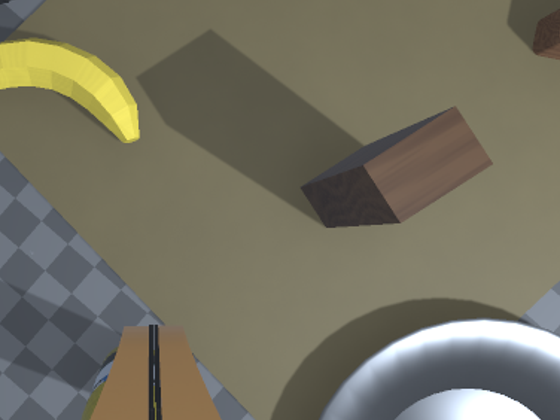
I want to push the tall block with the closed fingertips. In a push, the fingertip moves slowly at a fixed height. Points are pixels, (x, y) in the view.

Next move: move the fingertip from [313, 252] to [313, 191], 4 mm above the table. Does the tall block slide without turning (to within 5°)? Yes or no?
No
